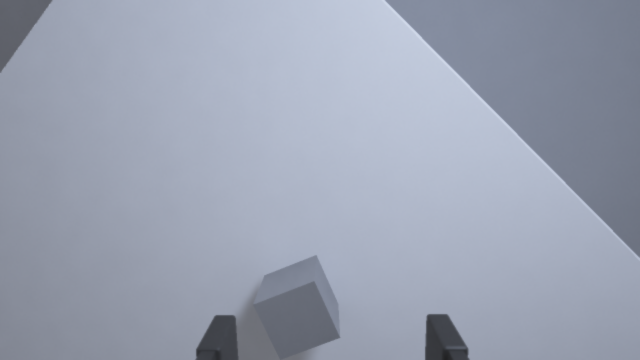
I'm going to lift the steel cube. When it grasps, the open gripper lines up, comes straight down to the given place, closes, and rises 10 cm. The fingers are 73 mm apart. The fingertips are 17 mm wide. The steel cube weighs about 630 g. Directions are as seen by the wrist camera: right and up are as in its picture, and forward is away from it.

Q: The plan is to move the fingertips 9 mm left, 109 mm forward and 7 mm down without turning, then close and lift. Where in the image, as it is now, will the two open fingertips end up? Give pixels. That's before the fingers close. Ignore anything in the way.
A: (260, 279) and (366, 279)

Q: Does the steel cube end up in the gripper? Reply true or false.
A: false

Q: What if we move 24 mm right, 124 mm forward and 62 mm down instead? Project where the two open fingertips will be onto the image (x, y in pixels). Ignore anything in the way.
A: (309, 349) and (409, 348)
